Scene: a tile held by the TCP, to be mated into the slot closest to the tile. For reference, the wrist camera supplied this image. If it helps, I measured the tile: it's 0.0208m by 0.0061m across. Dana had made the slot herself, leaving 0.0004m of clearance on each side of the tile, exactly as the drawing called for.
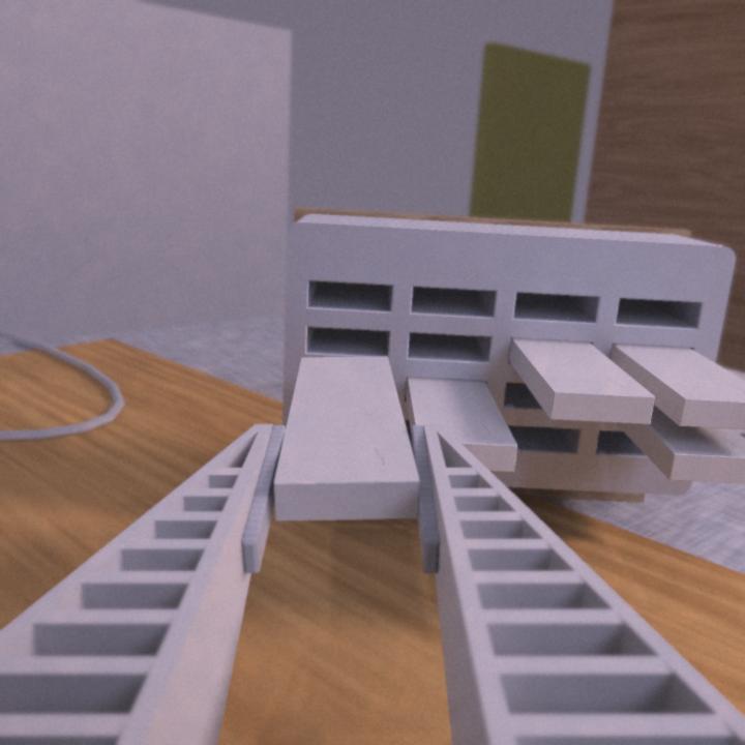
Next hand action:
Swing the tile's tail end 2° left, pivoting on its leading end. Roll it 3° clockwise, as seen from its tail end. Shift the tile 3 mm toward the top of the picture. Then push it straight in.

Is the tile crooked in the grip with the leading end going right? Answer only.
No
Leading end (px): [344, 368]
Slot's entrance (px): [347, 342]
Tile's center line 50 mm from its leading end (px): [346, 441]
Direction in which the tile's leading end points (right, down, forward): [-0.04, -0.26, 0.96]
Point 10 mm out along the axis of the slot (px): [346, 351]
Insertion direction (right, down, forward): [0.00, -0.28, 0.96]
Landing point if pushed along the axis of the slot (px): [347, 352]
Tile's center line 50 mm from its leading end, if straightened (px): [334, 446]
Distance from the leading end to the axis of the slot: 3 mm
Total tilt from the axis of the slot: 3°
